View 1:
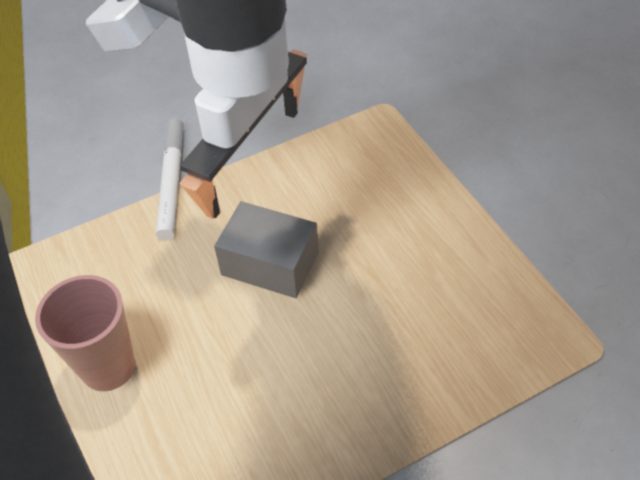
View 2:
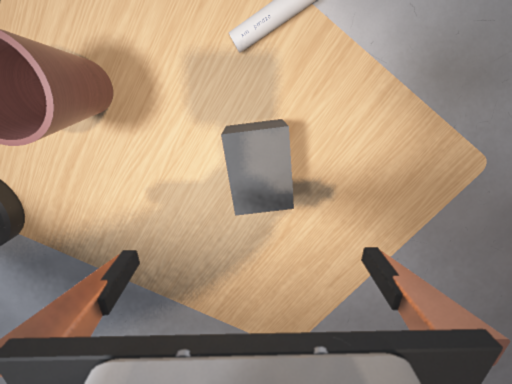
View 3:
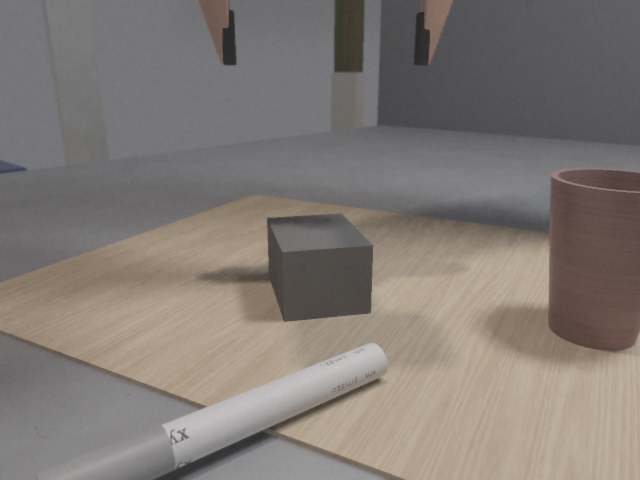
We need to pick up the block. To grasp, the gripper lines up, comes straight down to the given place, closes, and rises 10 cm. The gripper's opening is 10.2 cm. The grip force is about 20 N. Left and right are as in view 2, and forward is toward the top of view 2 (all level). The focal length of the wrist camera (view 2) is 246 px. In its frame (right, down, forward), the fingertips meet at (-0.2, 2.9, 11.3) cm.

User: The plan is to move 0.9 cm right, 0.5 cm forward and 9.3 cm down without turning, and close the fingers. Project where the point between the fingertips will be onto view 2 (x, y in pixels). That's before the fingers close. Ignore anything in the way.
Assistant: (262, 175)

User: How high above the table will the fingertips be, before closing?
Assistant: 4.6 cm

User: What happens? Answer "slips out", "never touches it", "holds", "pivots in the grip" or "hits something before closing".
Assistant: never touches it

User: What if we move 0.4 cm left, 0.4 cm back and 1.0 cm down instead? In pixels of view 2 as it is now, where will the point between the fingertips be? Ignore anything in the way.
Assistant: (244, 248)

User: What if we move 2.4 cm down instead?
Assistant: (251, 228)

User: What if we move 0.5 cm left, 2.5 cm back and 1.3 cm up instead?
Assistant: (241, 318)

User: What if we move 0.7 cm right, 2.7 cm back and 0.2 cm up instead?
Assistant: (266, 301)

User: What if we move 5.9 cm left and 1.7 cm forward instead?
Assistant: (111, 224)

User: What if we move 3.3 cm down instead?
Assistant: (251, 218)

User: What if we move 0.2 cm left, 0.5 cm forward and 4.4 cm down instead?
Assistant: (247, 202)

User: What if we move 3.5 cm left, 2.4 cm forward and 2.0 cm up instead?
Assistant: (149, 235)
